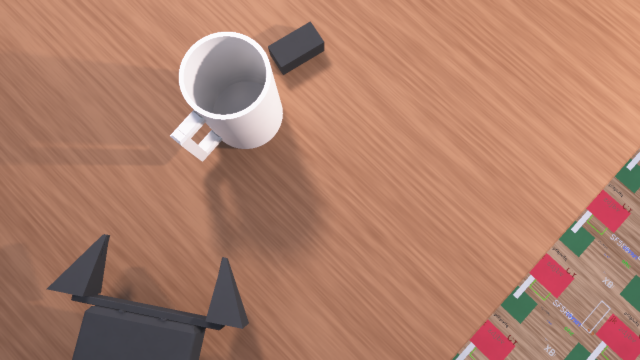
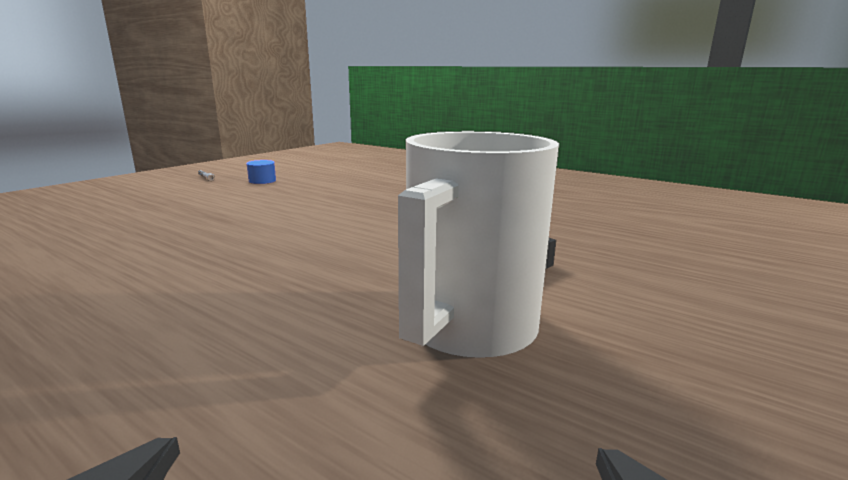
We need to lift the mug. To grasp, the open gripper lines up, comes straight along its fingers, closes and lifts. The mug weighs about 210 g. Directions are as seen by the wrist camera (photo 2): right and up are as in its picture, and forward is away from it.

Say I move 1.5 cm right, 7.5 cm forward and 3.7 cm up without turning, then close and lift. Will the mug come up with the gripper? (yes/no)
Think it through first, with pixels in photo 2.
Open fingertips: (315, 269) and (563, 274)
Their height above the table: 5.2 cm
Way in: clear.
The fingers overlap it by 0.4 cm from their tips.
They meet a corner or a slope.
That's too steep for friction to hold.
Answer: no
